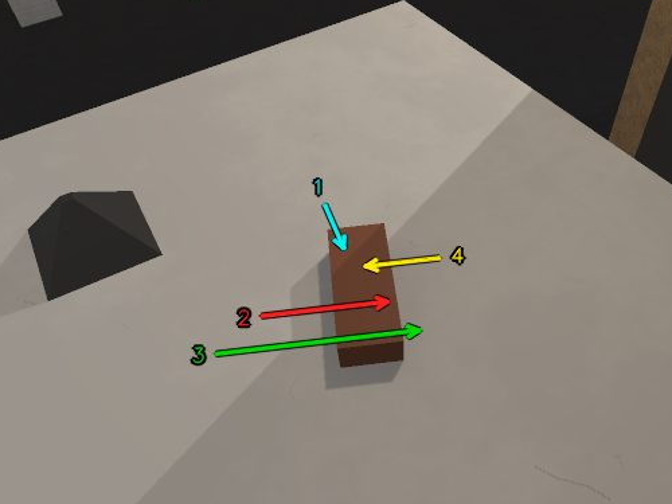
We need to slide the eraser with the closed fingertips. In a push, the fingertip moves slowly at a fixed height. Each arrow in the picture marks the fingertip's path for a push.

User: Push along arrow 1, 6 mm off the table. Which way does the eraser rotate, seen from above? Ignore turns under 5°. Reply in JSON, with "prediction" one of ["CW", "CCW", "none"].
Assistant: {"prediction": "none"}

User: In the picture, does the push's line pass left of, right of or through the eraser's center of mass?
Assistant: Through it

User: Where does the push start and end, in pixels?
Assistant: From [325, 205] to [343, 248]
